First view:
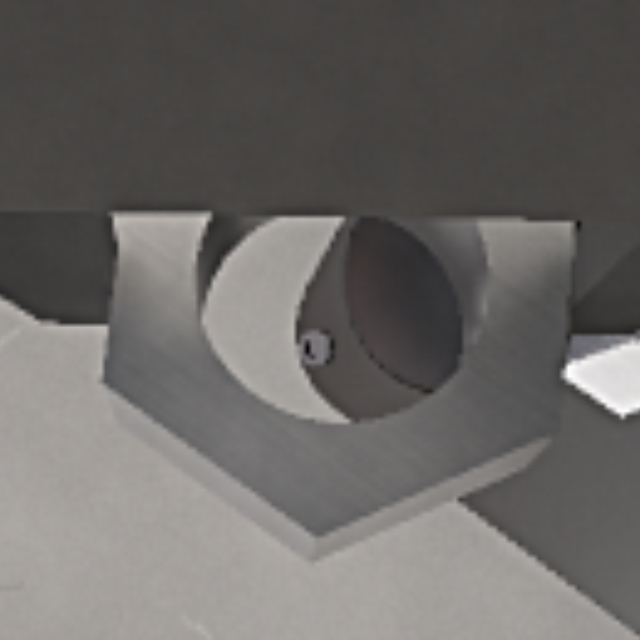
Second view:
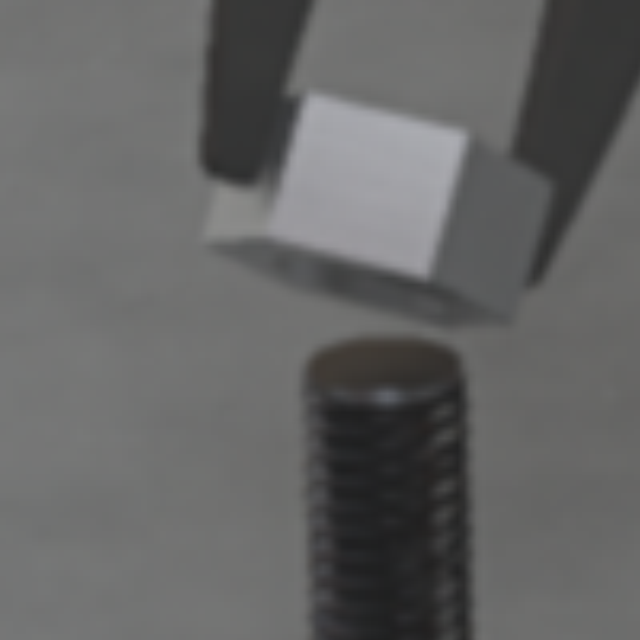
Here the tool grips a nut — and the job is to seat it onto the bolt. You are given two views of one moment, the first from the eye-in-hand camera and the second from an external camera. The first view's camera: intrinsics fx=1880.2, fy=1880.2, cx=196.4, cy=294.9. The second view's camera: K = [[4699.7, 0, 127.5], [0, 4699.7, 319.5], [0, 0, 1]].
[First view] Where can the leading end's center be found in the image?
[332, 331]
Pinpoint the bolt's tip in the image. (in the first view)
[441, 283]
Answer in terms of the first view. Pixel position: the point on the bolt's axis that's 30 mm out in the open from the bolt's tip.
[269, 320]
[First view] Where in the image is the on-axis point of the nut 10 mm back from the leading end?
[337, 301]
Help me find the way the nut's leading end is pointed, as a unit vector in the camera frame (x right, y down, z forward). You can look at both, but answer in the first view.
[0.03, 0.24, 0.97]
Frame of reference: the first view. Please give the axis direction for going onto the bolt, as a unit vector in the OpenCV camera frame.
[0.51, -0.09, 0.85]
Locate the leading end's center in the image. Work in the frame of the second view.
[356, 285]
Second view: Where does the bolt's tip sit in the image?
[384, 364]
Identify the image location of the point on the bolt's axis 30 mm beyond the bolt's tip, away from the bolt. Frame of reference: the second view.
[376, 119]
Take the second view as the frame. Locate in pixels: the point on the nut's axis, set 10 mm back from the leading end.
[380, 201]
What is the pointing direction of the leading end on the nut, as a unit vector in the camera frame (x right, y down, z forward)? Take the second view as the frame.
[-0.27, 0.95, -0.13]
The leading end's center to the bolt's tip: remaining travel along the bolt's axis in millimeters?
12 mm
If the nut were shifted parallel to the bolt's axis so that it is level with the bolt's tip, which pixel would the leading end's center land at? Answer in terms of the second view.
[359, 380]
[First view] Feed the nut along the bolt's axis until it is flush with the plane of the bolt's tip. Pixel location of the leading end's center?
[394, 317]
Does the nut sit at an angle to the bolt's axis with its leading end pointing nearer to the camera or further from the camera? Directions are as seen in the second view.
nearer
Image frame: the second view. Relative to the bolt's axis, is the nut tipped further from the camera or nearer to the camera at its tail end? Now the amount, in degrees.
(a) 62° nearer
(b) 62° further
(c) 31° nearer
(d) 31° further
d
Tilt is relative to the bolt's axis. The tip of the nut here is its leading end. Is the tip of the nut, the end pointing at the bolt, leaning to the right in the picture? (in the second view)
No
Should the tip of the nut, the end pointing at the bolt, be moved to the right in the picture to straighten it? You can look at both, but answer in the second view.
Yes
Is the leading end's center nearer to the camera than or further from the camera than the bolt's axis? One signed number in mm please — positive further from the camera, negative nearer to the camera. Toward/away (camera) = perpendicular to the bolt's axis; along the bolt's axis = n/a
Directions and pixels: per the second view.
-4
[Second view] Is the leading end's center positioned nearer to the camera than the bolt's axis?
yes
